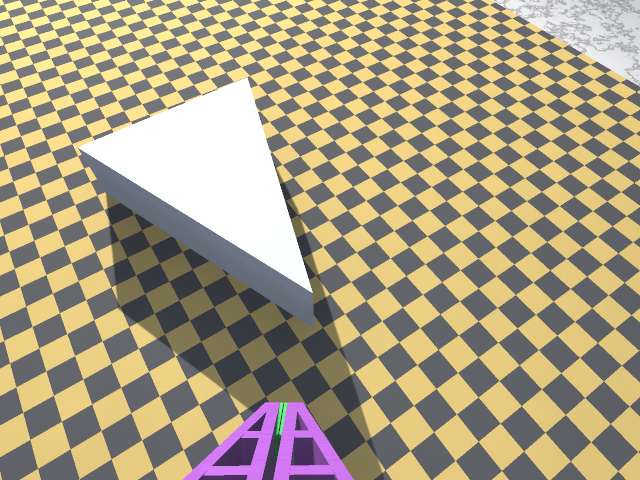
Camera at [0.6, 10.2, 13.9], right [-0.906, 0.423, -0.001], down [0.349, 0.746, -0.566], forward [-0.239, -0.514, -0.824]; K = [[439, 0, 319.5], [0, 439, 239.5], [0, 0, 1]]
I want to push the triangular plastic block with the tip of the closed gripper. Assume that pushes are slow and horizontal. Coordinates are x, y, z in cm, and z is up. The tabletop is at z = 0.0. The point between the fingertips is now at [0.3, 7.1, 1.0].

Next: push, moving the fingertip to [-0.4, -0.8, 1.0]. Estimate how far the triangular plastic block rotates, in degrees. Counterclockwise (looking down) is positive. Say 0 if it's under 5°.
22
